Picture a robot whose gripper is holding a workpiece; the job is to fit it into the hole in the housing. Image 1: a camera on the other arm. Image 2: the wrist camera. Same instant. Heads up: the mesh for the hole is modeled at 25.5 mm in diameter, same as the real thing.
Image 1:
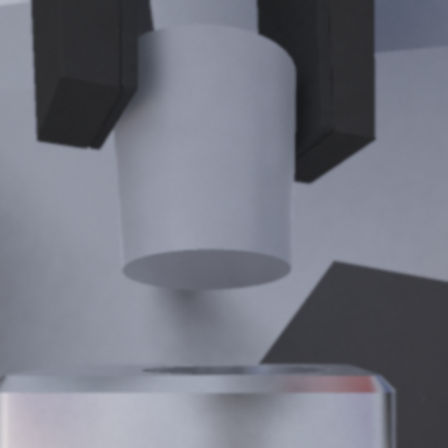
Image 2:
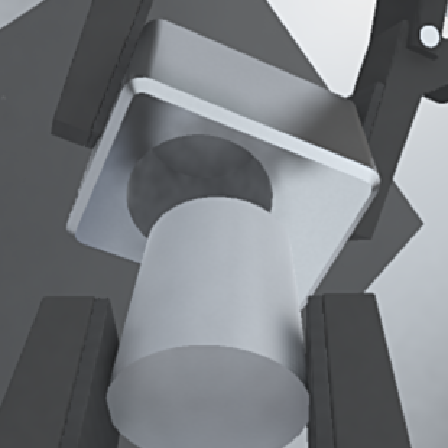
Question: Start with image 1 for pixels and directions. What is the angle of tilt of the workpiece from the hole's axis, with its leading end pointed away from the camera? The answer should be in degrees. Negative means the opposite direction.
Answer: -9

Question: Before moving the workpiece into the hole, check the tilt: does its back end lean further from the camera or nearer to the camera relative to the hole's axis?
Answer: Further

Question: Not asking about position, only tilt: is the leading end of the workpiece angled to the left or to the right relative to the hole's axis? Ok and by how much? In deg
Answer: Right, 1 degree
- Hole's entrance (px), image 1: x=235, y=369
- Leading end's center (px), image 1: x=207, y=272
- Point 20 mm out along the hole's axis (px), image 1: x=236, y=224
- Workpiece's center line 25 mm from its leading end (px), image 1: x=204, y=101
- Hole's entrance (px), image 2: x=199, y=199
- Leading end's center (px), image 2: x=219, y=251
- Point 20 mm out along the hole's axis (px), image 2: x=194, y=270
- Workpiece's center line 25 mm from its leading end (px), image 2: x=210, y=385
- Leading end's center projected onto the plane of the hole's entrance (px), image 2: x=220, y=206
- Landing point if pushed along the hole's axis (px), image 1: x=207, y=369

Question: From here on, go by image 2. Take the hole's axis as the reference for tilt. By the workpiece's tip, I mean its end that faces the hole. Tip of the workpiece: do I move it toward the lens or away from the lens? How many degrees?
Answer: Away from the lens, 9°

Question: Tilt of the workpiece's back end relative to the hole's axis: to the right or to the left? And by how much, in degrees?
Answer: Left, 1 degree

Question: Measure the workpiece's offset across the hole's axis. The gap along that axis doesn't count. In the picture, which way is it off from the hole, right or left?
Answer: right

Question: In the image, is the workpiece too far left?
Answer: No
